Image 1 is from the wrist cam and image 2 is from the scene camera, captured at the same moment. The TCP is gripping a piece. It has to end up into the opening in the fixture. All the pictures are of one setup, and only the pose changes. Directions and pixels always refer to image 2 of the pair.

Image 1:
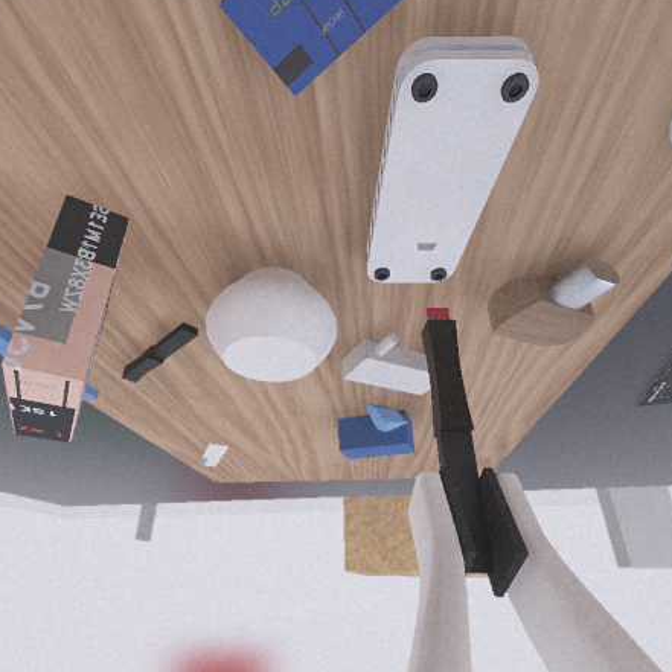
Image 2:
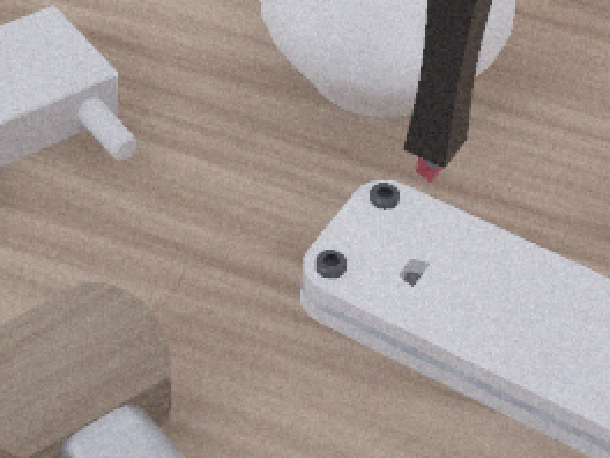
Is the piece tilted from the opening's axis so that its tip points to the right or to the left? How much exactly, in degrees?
0°

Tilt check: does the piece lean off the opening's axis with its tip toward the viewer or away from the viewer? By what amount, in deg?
0°

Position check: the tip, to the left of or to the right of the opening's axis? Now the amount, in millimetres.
0 mm

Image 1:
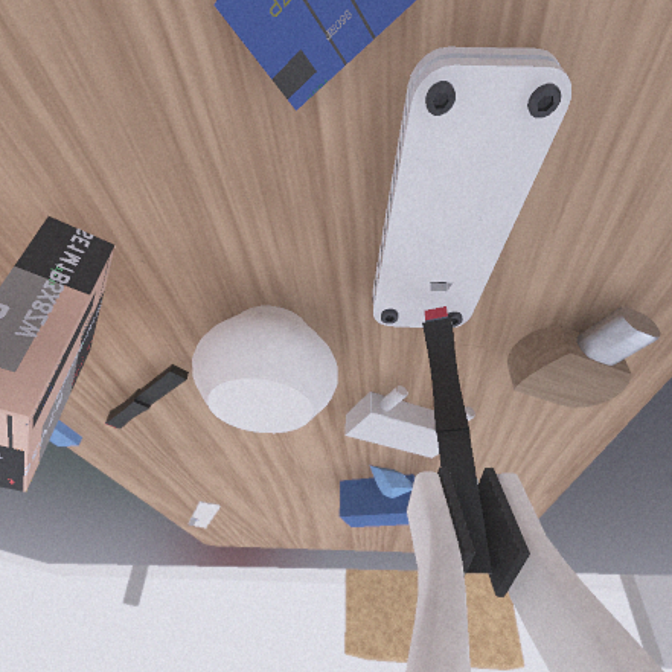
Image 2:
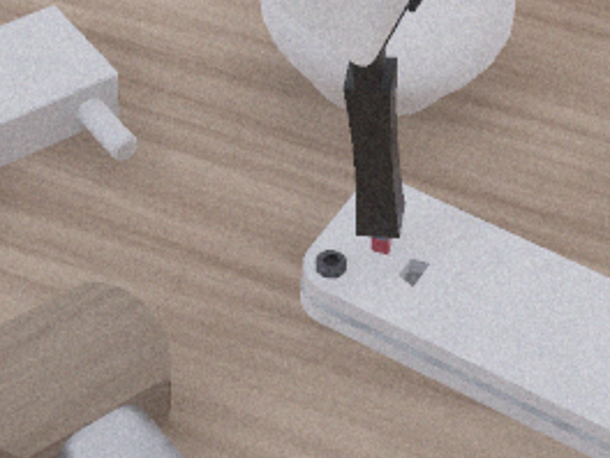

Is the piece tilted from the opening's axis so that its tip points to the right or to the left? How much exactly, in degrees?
right, 9°

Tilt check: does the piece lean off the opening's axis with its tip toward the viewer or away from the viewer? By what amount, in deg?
0°

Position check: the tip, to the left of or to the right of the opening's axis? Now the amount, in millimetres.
left, 6 mm
